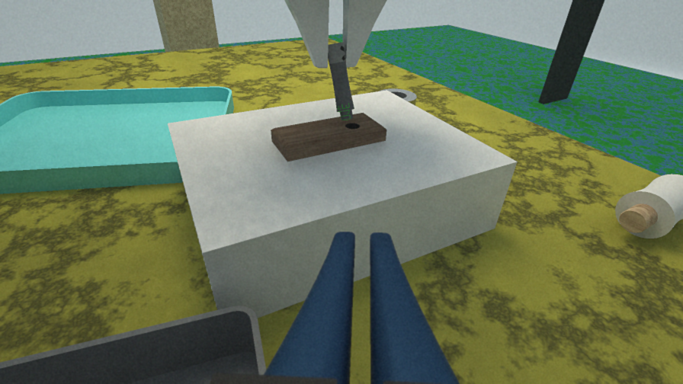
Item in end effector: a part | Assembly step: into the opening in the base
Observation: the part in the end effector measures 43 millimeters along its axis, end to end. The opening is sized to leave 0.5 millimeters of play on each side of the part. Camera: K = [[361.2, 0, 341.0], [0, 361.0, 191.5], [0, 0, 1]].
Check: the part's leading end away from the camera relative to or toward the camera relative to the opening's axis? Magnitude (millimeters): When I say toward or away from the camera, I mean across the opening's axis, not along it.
Away, 2 mm

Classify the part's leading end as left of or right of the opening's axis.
Left

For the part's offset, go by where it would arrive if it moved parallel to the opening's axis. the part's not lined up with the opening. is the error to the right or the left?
to the left

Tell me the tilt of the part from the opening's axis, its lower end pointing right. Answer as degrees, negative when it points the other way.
12

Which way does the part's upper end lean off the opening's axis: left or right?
Left

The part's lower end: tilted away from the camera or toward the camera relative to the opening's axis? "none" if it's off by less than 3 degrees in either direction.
Toward

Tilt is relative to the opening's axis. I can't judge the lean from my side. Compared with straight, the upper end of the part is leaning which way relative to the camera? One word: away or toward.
away
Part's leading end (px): (347, 119)
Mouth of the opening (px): (352, 125)
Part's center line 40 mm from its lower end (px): (335, 50)
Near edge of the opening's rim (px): (352, 128)
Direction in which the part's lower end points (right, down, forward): [0.18, 0.93, 0.34]
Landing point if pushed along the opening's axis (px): (347, 124)
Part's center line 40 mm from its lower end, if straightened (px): (349, 50)
